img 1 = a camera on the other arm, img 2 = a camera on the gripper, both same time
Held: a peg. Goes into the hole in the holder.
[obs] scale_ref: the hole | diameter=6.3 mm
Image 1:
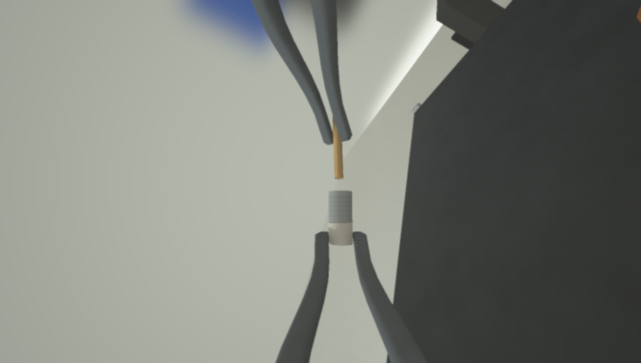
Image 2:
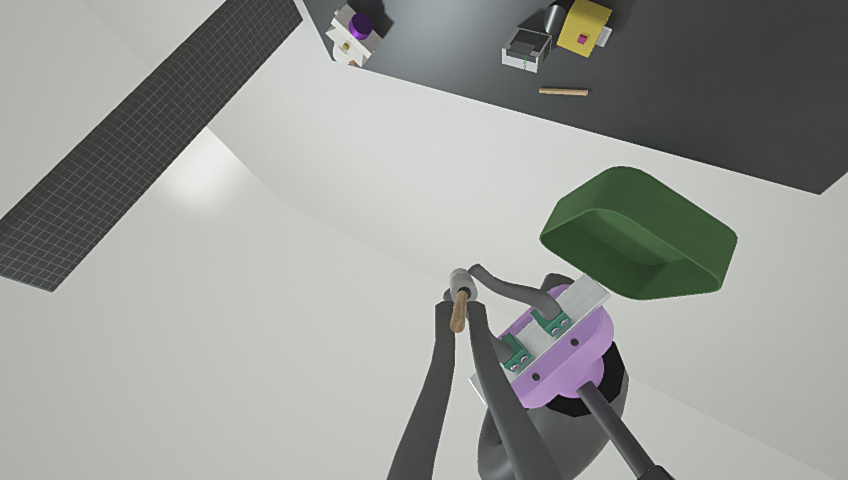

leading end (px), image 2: (462, 296)
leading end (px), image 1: (338, 178)
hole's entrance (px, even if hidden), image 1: (340, 191)
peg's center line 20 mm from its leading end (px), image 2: (460, 306)
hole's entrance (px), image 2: (464, 293)
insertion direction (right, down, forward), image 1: [0.00, 0.99, -0.11]
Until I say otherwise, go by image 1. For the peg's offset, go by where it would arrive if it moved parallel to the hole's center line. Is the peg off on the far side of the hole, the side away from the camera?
Yes
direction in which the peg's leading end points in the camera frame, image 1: [0.02, 0.97, -0.24]
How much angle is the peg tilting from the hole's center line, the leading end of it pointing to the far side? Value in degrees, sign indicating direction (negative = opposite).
-7.7
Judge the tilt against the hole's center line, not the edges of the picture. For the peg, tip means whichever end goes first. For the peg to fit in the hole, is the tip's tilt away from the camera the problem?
No
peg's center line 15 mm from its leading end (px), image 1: (338, 150)
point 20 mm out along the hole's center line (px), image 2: (468, 307)
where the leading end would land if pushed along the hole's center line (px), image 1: (339, 191)
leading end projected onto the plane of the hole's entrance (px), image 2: (460, 291)
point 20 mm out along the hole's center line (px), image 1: (339, 151)
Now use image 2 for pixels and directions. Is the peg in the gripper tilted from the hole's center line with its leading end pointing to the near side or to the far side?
far side
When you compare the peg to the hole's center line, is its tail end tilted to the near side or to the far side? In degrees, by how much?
6.4° to the near side
